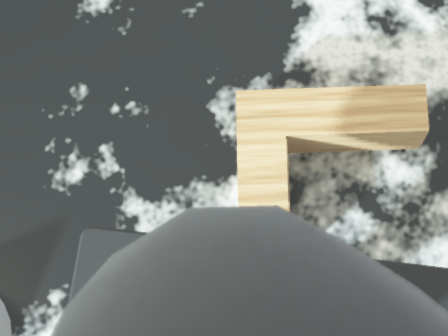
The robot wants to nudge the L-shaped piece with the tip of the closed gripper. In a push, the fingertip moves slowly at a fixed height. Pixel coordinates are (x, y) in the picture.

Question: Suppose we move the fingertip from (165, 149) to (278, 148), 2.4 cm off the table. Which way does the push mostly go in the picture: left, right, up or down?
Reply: right

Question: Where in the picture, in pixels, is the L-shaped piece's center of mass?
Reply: (306, 151)

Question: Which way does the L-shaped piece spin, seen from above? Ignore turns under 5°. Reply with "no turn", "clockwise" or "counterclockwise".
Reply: no turn
